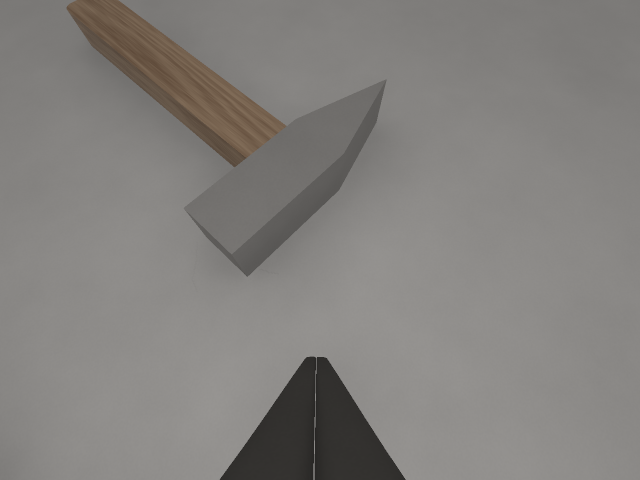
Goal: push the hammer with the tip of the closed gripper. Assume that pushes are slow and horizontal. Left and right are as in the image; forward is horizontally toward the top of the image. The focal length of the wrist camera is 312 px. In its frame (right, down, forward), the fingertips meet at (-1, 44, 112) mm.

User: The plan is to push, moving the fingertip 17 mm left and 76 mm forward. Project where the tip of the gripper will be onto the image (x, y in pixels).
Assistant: (279, 182)

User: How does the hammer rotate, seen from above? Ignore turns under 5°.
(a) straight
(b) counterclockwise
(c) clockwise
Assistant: c
